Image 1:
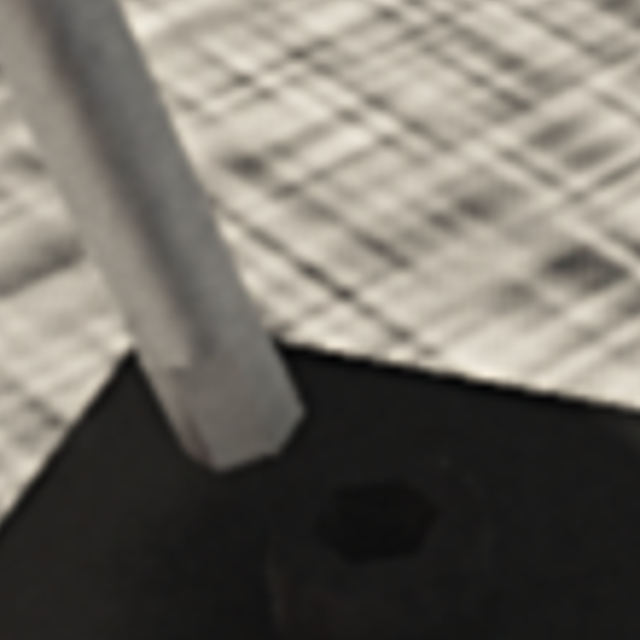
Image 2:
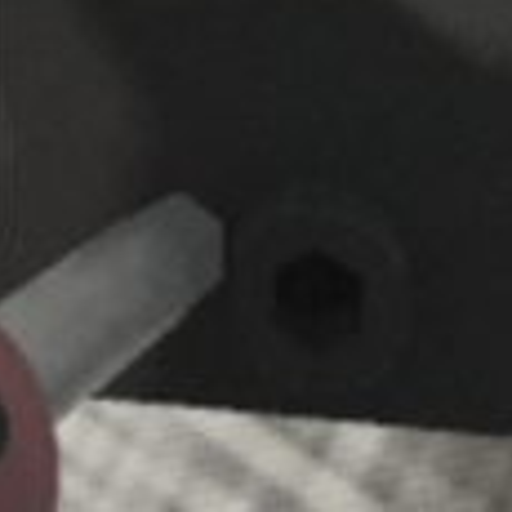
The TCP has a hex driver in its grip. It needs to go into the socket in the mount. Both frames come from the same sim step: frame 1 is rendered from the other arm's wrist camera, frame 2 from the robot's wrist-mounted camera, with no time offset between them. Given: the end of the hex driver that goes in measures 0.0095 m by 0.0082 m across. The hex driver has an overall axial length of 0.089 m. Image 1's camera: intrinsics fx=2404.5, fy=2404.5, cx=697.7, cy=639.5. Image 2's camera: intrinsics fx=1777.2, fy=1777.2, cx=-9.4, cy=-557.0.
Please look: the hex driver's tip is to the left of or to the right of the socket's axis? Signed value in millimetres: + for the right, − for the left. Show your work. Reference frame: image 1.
Leading end at [247, 438], socket at [375, 521]
Gap along the axis ≈ 1.2 mm
Pushed straight in, it lands at [250, 450]
Its miss has a component of 113.0 px to the left
Scale that way ≈ 13.28 px/mm
Offset = 113.0 / 13.28 = 8.5 mm
Answer: -8.5

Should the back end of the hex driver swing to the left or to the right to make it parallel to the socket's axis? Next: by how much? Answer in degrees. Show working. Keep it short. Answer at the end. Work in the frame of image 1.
Leading end at [247, 438]
30 mm back along its center line: [86, 92]
If it were straight, that would be at [187, 101]
The difference has a component of 101.4 px to the left
At about 14.8 px/mm, that's 101.4 / 14.8 = 6.9 mm
Its back end leans asin(6.9 / 30) = 13° that way, so its leading end points to the right
Answer: 13° right

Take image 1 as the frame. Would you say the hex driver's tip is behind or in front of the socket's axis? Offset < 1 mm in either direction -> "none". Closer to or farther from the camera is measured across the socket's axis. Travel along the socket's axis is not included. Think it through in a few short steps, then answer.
Image 1: leading end at [247, 438], socket at [375, 521]
Image 2: leading end at [183, 242], socket at [316, 301]
Let g be the gap along the axis, d the offset away from image 1's camera, and s the offset to the right in image 1
s ≈ -8.5 mm
In image 1 it looks 7.5 mm out along the axis: 0.75 g + 0.66 d + 0.02 s = 7.5
In image 2 it looks -3.5 mm out along the axis: 0.34 g - 0.8 d - 0.5 s = -3.5
Solving: g = 1.2 mm, d = 10.2 mm
Answer: behind

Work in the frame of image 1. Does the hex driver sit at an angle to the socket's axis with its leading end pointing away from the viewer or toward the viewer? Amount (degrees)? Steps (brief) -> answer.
If it were straight, the hex driver would be seen about 51° from end-on
It's seen about 61° from end-on
Its back end leans 61 - 51 = 10° away from the viewer, so its leading end points toward the viewer
Answer: 10° toward

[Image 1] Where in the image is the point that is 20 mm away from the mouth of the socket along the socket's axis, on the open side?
[346, 306]

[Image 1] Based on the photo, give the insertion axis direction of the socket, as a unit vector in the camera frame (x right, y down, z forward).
[0.00, 0.71, 0.71]

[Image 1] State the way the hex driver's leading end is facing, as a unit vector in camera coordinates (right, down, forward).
[0.26, 0.75, 0.61]

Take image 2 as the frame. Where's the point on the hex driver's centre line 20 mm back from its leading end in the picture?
[99, 308]

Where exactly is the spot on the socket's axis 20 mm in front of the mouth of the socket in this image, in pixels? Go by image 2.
[312, 391]

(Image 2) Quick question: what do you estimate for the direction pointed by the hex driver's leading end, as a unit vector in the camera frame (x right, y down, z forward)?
[0.46, 0.12, 0.88]

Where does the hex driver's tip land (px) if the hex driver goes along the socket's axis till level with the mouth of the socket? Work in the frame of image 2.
[184, 238]
